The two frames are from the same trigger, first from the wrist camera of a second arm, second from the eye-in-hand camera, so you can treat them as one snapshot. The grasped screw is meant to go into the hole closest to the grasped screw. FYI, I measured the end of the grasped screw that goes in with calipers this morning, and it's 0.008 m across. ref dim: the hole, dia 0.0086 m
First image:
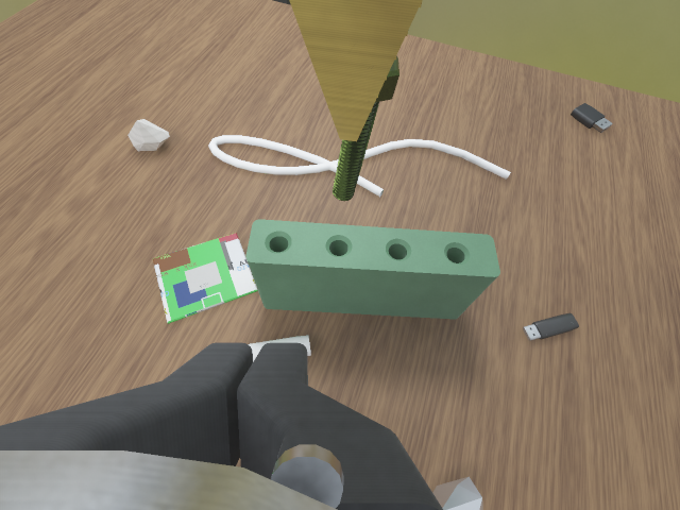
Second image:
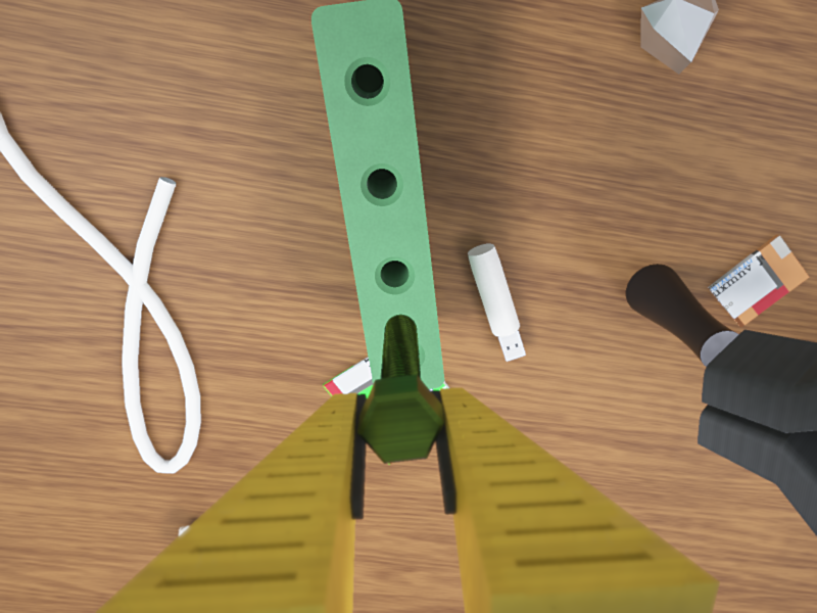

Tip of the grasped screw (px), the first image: x=343, y=193
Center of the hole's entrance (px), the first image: x=338, y=245
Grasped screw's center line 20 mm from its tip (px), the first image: x=353, y=150
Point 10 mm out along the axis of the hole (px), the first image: x=340, y=233
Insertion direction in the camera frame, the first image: [-0.07, 0.49, 0.87]
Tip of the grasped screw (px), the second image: x=400, y=329
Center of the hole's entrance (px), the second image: x=394, y=275
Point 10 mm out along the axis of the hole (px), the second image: x=395, y=288
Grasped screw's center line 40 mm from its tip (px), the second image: x=400, y=405
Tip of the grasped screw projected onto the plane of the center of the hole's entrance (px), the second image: x=397, y=276
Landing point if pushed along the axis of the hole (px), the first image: x=338, y=247
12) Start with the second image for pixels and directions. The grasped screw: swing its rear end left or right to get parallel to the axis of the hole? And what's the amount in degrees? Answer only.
Right, 1°
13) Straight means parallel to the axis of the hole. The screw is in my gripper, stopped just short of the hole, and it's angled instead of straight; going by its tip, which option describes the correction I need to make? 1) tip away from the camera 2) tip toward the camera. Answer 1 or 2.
2
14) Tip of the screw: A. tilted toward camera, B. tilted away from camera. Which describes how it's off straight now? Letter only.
B
